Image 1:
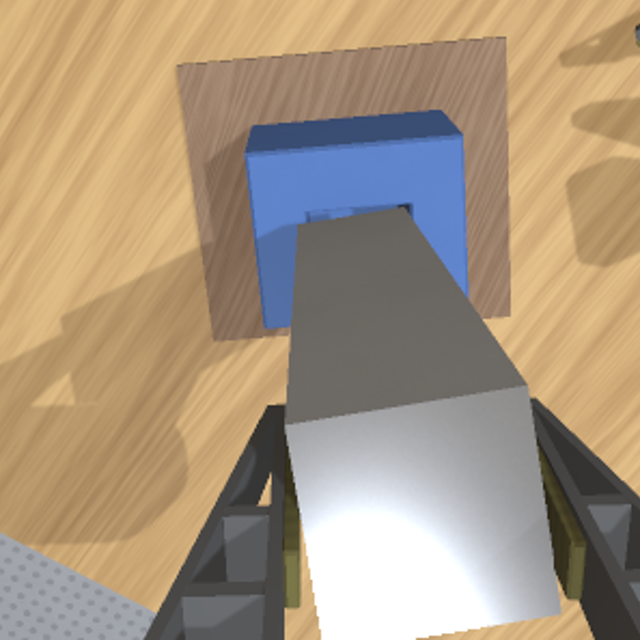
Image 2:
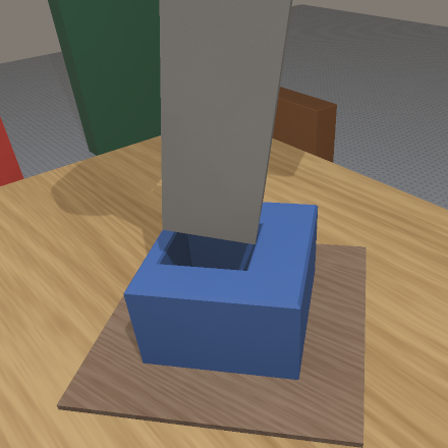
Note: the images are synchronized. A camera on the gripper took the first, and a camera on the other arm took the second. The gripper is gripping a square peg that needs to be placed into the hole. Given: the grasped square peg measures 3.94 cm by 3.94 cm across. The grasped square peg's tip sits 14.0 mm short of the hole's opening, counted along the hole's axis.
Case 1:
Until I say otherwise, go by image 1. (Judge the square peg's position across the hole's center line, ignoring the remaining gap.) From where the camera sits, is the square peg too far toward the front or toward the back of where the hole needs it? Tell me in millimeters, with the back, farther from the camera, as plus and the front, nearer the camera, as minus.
-2.5 mm
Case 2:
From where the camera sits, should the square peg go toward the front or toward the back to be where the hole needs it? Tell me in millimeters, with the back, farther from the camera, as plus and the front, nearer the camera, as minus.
+2.5 mm
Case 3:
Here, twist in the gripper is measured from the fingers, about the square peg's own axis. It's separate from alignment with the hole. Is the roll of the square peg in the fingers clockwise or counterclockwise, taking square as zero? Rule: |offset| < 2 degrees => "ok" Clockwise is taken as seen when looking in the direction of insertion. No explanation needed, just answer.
Counterclockwise
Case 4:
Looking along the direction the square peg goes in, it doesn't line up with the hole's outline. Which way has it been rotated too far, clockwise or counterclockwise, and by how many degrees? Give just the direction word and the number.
counterclockwise 5
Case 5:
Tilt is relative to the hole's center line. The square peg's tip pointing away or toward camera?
away
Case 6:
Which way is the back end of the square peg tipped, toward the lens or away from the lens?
Toward the lens
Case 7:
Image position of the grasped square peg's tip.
[359, 267]
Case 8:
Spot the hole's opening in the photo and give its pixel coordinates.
[362, 257]
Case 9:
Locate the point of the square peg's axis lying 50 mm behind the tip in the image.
[372, 316]
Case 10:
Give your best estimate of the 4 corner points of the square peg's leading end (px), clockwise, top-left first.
[297, 224], [404, 206], [420, 310], [315, 328]
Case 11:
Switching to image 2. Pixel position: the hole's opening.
[213, 241]
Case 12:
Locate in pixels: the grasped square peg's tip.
[216, 212]
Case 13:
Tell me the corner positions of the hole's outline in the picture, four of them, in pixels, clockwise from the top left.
[184, 217], [262, 221], [246, 269], [158, 262]
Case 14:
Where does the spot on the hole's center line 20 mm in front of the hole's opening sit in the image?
[208, 202]
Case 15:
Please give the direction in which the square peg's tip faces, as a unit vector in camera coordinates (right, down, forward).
[-0.13, 0.73, 0.67]
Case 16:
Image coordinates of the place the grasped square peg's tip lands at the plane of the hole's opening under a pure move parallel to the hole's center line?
[219, 239]
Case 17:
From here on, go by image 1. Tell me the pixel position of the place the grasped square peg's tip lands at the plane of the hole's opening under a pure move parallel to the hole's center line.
[356, 251]
